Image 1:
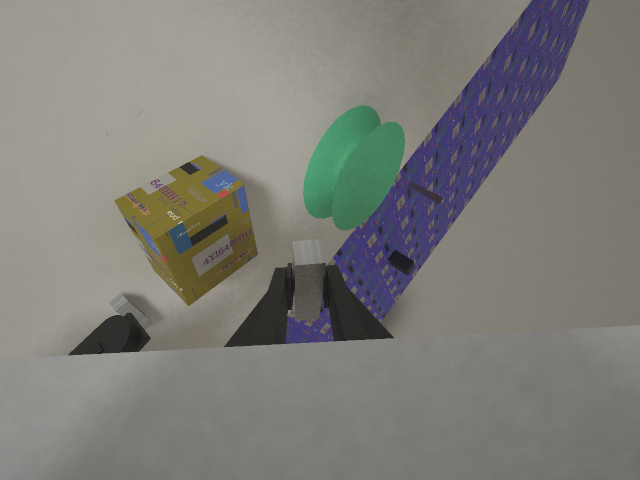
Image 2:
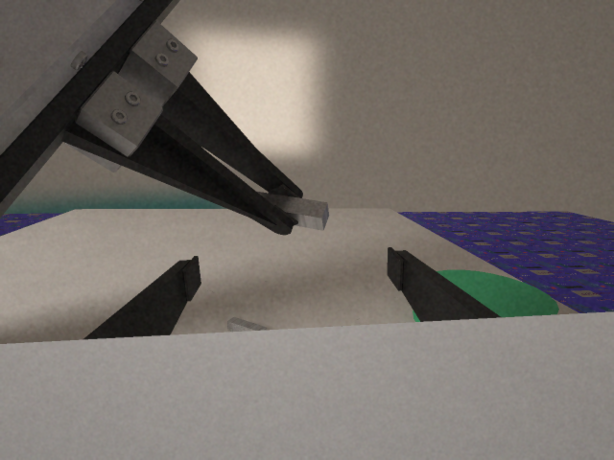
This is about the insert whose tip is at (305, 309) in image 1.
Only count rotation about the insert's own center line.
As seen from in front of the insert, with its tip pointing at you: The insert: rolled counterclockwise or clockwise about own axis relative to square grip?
clockwise
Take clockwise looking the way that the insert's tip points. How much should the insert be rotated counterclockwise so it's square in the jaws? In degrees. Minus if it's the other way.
-5
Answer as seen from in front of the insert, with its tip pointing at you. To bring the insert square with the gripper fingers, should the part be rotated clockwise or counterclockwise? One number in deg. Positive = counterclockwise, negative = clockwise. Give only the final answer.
5
